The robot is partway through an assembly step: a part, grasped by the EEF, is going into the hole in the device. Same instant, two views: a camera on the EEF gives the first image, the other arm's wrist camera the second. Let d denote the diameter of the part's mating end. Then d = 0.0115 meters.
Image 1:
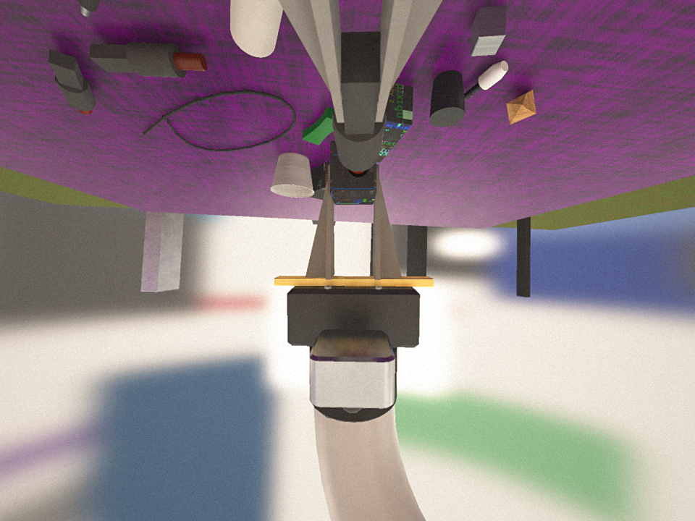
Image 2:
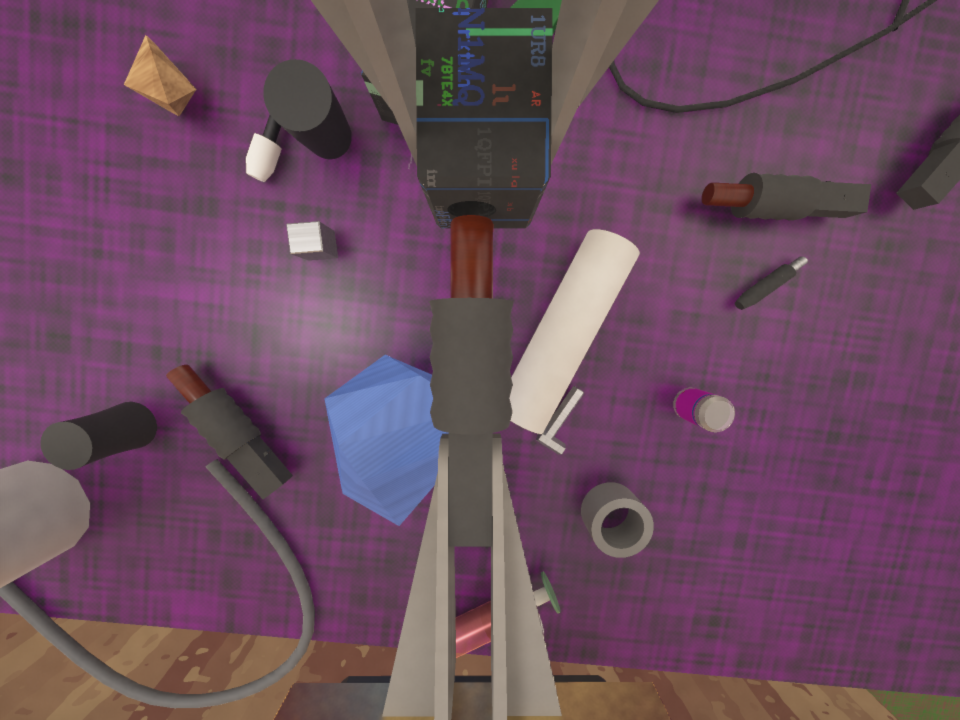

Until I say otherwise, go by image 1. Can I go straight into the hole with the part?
Yes. It's lined up and straight, so push it straight in.
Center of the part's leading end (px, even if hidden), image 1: (358, 164)
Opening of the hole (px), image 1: (358, 167)
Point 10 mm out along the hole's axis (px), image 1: (358, 161)
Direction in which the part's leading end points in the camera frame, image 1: [0.03, 0.00, 1.00]
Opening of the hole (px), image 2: (471, 210)
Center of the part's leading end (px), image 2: (471, 222)
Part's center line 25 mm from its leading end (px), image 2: (471, 315)
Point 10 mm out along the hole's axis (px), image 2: (471, 248)
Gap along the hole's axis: 3 mm
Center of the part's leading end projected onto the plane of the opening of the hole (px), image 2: (471, 210)
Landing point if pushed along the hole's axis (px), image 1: (358, 166)
